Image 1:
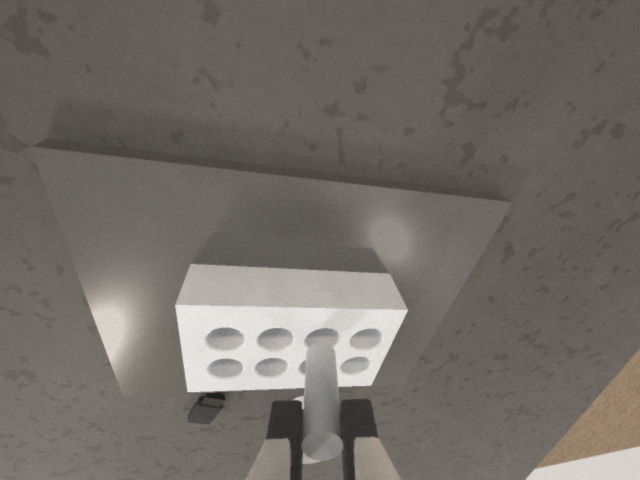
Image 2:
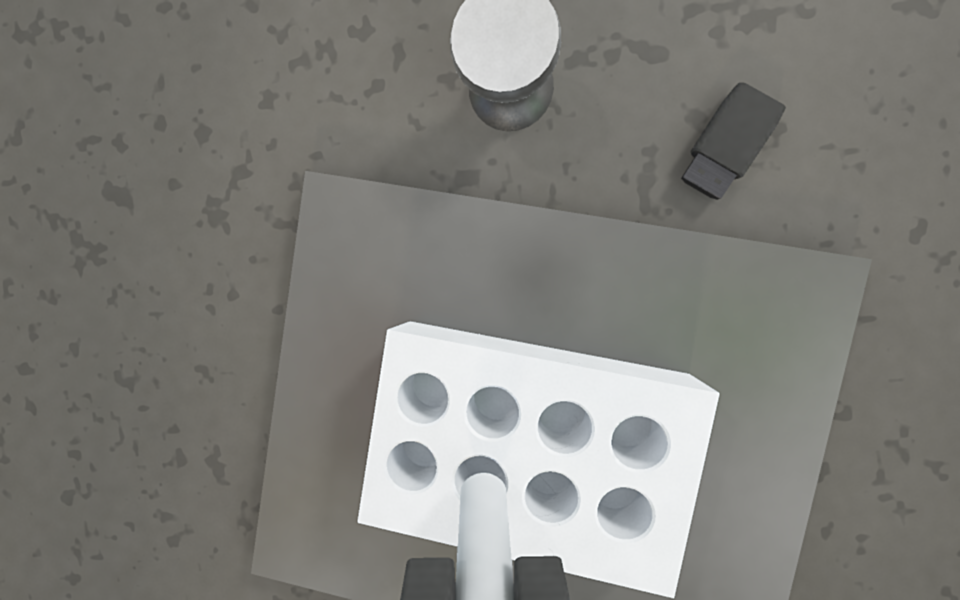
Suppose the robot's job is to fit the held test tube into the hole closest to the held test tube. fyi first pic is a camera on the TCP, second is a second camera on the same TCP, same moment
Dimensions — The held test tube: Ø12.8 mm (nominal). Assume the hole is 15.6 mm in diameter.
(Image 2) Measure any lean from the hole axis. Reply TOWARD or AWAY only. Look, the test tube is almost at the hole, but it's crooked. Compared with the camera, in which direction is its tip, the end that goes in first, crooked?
TOWARD
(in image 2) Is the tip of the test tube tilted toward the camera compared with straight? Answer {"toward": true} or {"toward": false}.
{"toward": true}
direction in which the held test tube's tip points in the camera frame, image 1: [-0.01, -0.33, 0.94]
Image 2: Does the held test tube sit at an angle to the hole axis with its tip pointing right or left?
left
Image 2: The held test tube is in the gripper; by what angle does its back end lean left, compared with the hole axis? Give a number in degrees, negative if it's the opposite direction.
-10
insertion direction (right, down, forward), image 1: [-0.13, -0.56, 0.82]
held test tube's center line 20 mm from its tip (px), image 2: [484, 549]
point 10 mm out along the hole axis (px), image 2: [475, 498]
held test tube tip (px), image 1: [320, 353]
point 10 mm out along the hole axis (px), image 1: [325, 360]
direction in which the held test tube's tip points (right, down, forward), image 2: [-0.01, -0.33, 0.94]
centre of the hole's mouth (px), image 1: [322, 340]
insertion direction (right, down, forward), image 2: [0.12, -0.07, 0.99]
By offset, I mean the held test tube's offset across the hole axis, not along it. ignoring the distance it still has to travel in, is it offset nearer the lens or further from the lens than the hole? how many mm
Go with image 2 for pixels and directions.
nearer the lens, 1.1 mm
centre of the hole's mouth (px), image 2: [479, 482]
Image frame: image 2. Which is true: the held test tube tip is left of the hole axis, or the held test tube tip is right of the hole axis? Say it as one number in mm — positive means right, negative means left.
1.5
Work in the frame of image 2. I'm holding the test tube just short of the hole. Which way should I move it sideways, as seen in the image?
Left.
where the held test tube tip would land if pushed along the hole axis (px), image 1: [319, 341]
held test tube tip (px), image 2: [483, 489]
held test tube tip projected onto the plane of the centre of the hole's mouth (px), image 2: [485, 480]
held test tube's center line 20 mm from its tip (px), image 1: [321, 390]
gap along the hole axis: 5.9 mm
